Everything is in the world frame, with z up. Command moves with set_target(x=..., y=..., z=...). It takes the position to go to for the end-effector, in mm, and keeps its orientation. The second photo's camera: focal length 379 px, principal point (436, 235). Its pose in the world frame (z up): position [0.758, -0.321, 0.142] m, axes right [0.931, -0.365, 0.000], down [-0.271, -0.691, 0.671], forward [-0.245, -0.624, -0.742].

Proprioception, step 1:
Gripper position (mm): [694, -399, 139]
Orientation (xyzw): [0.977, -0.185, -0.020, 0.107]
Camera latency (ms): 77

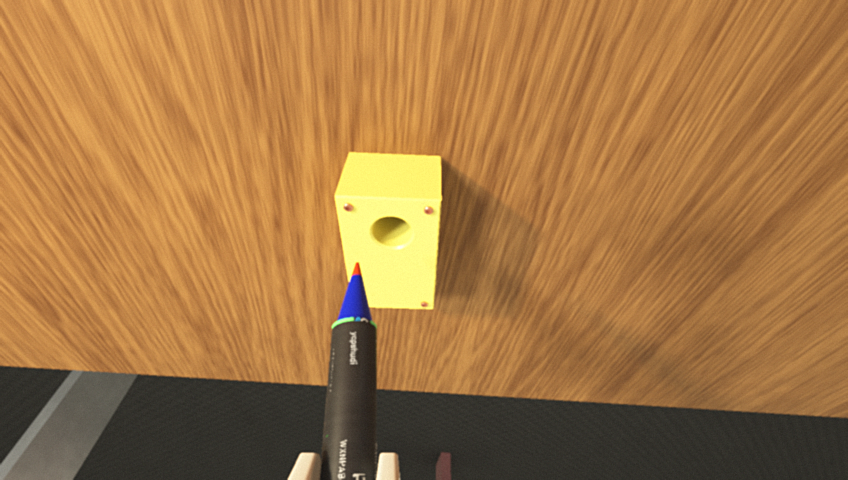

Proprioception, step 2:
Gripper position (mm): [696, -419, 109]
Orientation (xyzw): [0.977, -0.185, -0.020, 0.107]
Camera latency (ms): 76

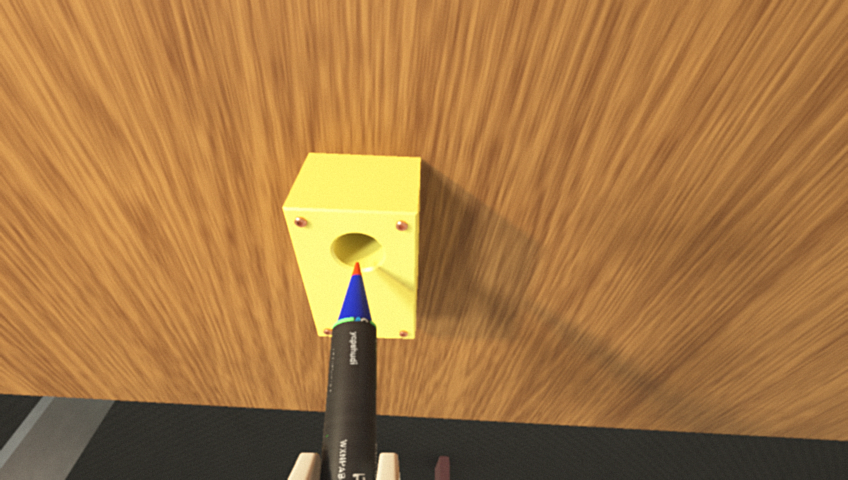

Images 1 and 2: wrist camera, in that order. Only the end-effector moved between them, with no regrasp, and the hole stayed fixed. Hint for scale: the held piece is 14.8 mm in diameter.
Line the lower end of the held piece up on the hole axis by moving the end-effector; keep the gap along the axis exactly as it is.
set_target(x=696, y=-418, z=109)
